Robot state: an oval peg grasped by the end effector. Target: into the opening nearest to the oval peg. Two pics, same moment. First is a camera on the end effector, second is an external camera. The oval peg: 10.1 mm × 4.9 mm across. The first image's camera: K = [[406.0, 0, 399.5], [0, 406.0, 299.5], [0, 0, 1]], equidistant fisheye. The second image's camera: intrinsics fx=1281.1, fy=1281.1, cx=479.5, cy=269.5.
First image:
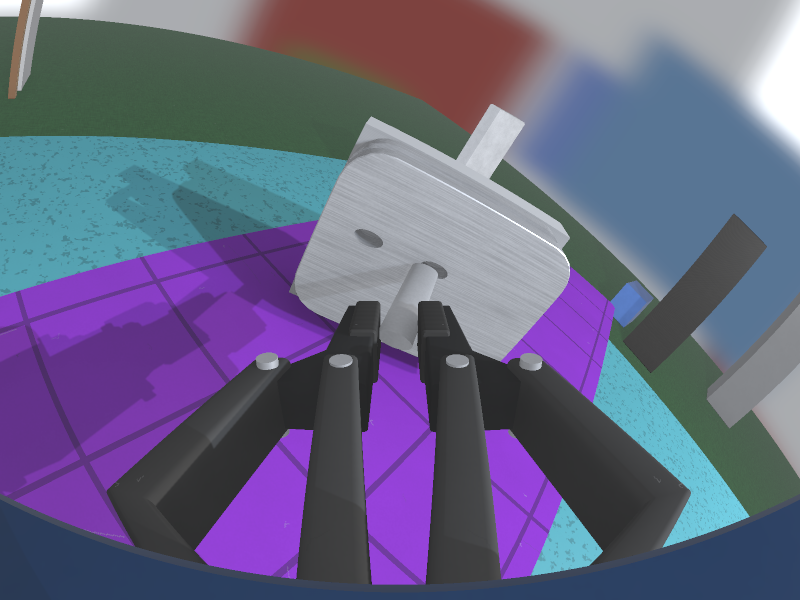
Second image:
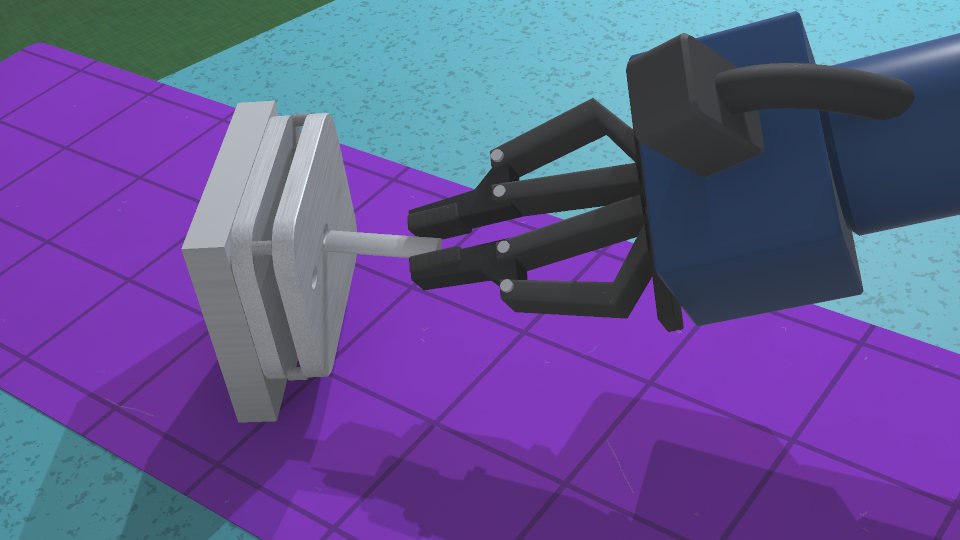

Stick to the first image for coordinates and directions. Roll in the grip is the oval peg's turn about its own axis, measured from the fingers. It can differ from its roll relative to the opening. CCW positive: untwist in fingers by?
+19°

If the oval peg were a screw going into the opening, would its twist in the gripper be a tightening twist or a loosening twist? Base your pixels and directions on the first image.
It would be a tightening twist of 19 degrees.

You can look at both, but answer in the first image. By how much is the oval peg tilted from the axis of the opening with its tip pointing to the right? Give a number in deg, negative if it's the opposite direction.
10

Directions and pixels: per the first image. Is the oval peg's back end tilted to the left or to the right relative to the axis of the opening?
left

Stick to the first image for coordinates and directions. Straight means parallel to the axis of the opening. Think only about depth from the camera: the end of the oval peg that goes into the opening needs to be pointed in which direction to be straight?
Toward the camera

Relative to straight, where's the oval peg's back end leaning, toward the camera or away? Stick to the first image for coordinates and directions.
It's leaning toward the camera.

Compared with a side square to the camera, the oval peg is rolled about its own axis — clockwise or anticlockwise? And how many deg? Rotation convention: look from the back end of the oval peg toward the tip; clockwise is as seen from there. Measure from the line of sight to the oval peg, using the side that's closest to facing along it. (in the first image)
anticlockwise, 1 degree

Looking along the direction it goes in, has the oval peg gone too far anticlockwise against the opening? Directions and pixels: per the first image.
Yes

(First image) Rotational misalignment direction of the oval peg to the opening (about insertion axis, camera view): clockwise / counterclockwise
counterclockwise

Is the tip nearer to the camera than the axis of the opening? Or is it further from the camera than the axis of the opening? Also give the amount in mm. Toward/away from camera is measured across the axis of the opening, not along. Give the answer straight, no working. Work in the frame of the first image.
nearer, 0.6 mm
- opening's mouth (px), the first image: (433, 270)
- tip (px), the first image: (424, 270)
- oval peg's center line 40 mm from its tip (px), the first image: (398, 331)
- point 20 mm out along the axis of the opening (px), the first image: (434, 302)
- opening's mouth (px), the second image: (325, 233)
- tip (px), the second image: (328, 240)
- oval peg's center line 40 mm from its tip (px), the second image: (427, 248)
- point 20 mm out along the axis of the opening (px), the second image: (376, 231)
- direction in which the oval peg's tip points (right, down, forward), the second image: [-0.96, -0.07, 0.28]
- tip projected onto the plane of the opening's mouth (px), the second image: (324, 241)
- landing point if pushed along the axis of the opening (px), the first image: (425, 268)

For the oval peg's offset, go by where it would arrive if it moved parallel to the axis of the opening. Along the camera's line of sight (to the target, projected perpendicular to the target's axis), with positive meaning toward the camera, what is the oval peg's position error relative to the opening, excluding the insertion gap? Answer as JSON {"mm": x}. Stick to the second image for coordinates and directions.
{"mm": 1.8}
